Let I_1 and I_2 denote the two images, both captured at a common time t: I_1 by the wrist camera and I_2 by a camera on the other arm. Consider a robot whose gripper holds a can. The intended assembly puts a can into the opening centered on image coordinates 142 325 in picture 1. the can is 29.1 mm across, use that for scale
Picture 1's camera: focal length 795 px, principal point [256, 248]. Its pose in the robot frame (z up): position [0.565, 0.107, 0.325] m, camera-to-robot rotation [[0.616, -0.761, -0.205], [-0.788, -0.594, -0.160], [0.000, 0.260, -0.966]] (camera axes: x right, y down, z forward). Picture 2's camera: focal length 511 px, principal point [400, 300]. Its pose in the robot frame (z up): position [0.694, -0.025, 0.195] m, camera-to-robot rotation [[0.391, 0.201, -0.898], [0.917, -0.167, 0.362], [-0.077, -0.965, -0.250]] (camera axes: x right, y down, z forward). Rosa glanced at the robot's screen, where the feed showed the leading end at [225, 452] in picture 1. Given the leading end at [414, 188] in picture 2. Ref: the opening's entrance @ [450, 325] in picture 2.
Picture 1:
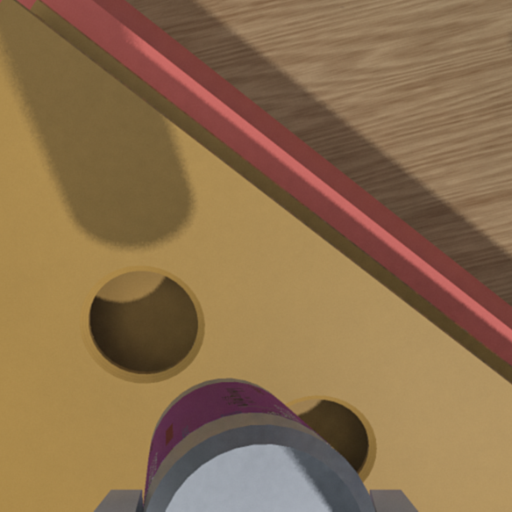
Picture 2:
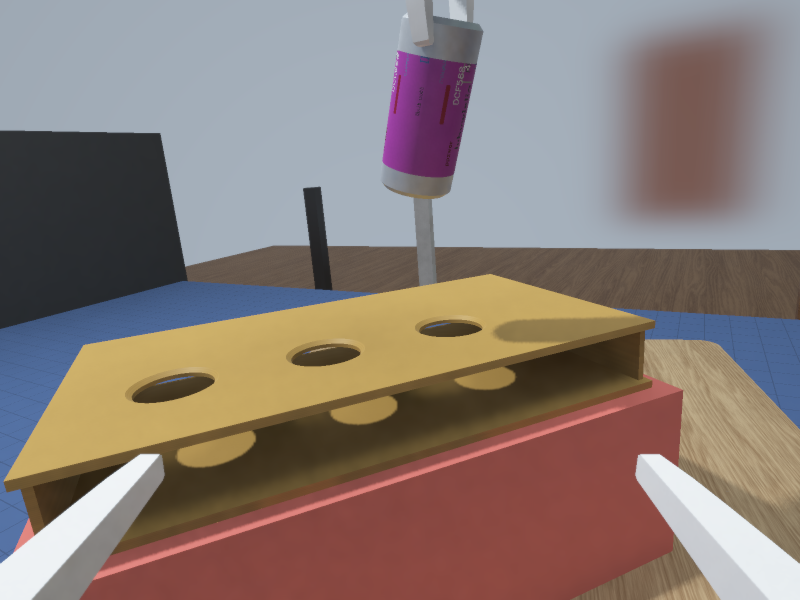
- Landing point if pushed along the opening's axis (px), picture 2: [425, 342]
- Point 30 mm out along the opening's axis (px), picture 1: [125, 370]
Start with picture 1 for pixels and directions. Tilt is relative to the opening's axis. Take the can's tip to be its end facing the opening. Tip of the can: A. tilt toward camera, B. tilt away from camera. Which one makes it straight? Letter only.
A
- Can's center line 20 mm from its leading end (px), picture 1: [233, 475]
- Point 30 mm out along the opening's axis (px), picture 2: [446, 264]
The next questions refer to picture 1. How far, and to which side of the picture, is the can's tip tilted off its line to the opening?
2.0° to the left
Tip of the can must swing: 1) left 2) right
2
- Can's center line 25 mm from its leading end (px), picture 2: [425, 125]
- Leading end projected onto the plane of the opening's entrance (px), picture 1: [234, 329]
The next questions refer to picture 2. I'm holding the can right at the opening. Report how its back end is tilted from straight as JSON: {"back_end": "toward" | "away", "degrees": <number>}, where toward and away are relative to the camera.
{"back_end": "toward", "degrees": 14.3}
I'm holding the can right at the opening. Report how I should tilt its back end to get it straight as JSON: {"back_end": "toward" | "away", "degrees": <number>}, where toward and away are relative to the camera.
{"back_end": "away", "degrees": 14.3}
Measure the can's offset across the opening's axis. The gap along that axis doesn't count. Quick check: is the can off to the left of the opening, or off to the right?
It's off to the left.
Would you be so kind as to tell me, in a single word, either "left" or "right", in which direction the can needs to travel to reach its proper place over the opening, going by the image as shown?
right
